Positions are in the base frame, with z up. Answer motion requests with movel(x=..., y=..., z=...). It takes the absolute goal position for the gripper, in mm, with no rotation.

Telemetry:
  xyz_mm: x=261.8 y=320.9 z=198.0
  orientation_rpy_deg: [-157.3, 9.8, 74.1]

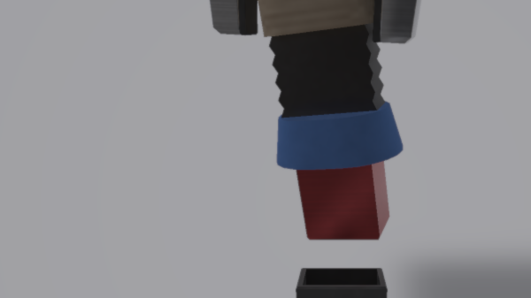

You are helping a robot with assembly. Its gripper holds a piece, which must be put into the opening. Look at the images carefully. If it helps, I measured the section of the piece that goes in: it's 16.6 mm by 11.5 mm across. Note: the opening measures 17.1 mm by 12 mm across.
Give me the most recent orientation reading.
[-157.3, 9.8, 74.1]
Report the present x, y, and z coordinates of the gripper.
x=261.8 y=320.9 z=198.0
